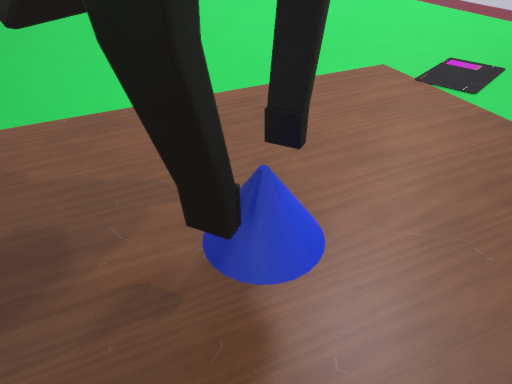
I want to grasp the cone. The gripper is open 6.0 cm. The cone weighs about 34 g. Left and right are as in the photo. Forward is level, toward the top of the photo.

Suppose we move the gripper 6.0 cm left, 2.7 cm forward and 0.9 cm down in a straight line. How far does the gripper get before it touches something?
All the way
